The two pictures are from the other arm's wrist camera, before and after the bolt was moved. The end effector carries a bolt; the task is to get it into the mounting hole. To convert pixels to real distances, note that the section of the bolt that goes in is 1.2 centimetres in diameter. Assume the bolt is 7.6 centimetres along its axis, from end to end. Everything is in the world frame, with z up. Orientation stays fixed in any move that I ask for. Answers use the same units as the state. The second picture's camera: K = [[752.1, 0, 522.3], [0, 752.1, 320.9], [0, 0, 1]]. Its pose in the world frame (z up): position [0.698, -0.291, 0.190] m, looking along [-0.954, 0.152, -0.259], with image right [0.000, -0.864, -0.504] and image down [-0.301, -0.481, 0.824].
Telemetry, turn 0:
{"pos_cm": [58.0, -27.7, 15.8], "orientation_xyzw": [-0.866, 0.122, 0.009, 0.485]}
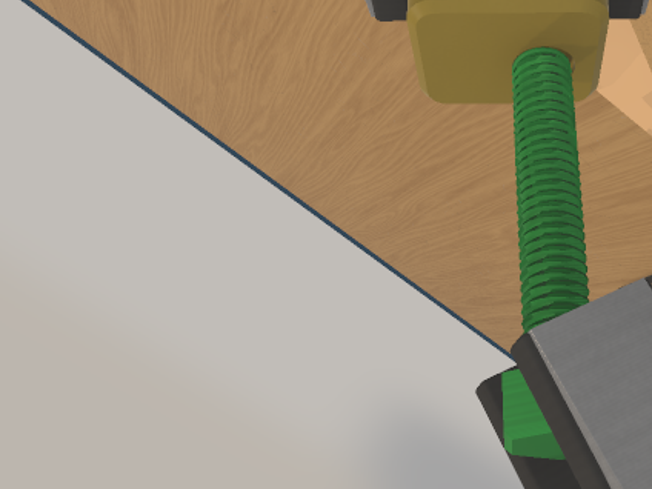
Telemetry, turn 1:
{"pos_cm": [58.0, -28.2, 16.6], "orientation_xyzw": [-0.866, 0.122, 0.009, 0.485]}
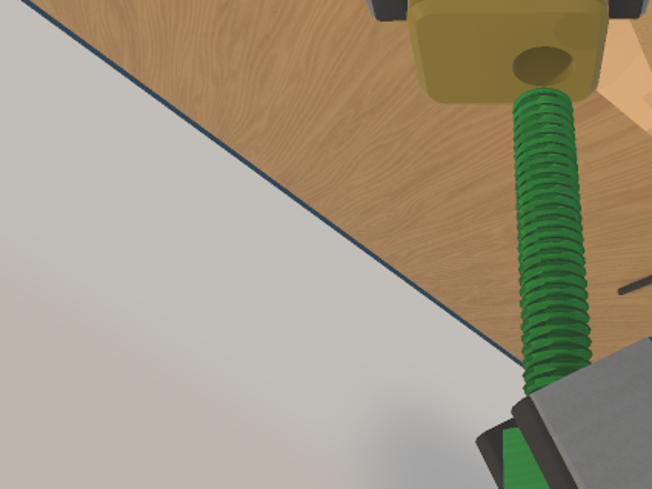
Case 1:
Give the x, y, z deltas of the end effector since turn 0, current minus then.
[0.0, -0.5, 0.8]

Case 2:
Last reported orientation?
[-0.866, 0.122, 0.009, 0.485]
